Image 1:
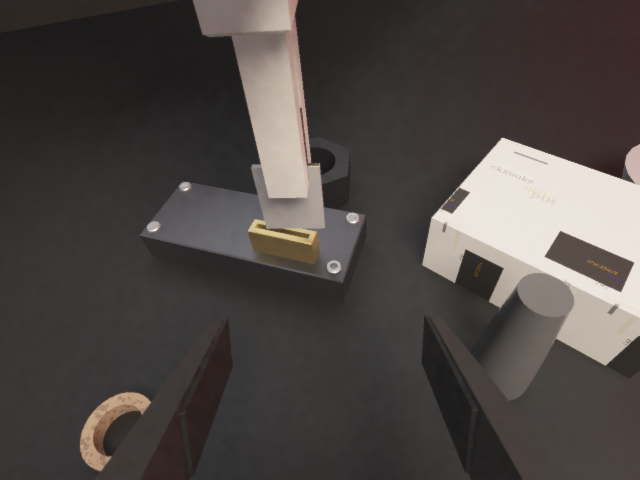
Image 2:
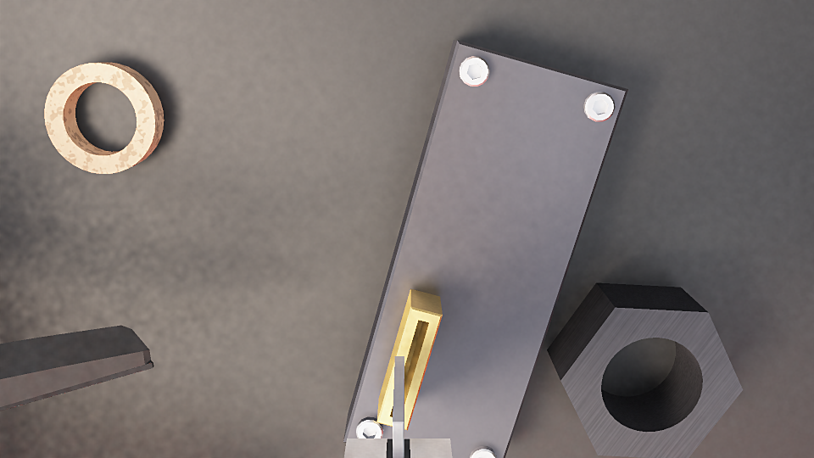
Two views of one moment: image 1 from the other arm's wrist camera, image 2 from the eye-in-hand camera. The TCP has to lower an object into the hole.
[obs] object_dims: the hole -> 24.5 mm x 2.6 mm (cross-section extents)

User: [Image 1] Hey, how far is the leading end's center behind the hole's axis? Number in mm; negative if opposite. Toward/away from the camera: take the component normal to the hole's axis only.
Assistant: -3.7

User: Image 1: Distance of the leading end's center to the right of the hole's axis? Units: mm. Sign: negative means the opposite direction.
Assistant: 5.9

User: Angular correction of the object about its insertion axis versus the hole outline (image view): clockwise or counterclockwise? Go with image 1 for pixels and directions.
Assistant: clockwise

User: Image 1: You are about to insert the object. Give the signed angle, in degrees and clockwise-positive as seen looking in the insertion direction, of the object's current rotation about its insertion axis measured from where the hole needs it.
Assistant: -16°
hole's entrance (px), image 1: (282, 230)
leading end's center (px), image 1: (295, 226)
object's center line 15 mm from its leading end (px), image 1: (291, 200)
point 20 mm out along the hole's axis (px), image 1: (274, 196)
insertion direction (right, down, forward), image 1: [0.07, 0.65, 0.76]
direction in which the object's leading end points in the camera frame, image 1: [0.07, 0.65, 0.76]
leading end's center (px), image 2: (399, 406)
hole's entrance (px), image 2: (409, 370)
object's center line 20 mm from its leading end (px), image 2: (398, 450)
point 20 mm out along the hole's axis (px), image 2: (409, 409)
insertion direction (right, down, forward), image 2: [0.00, -0.23, 0.97]
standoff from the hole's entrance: 4.7 mm
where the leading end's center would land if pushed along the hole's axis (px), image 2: (399, 397)
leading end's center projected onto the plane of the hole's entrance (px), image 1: (297, 234)
